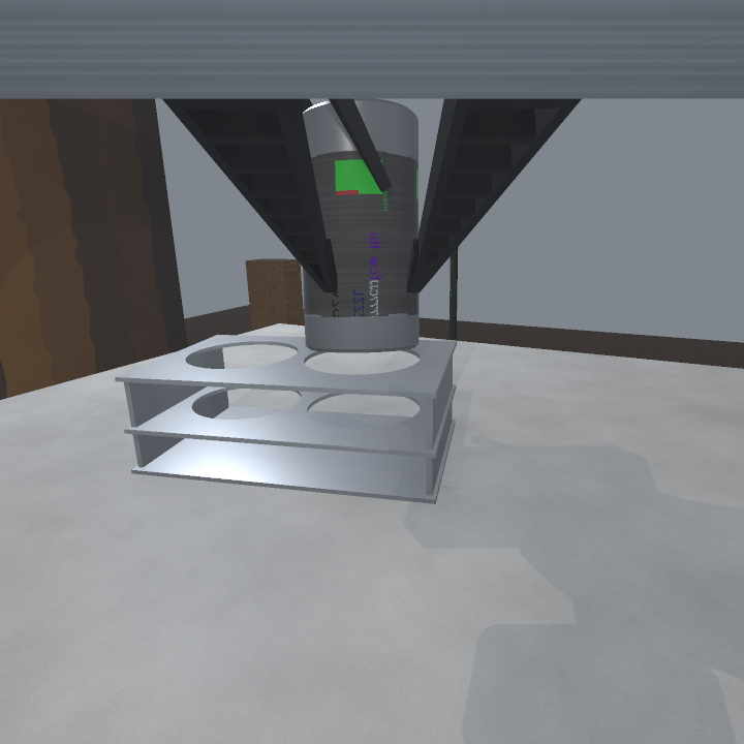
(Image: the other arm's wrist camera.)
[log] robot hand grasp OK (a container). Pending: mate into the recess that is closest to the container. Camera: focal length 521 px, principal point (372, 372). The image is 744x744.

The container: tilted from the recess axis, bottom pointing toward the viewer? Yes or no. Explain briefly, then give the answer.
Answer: If it were straight, the container would be seen about 76° from end-on
It's seen about 85° from end-on
Its rear end leans 85 - 76 = 9° away from the viewer, so its bottom points toward the viewer
Answer: Yes
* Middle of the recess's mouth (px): (362, 357)
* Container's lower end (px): (362, 347)
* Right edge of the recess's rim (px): (419, 355)
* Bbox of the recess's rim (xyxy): [303, 344, 420, 374]
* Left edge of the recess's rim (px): (304, 360)
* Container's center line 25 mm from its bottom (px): (361, 303)
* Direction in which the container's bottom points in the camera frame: [0.02, 0.99, 0.14]
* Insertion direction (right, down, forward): [0.03, 0.96, 0.28]
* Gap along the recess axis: 4.9 mm
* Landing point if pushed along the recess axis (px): (362, 355)
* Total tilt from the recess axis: 8 deg
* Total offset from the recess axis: 5.2 mm
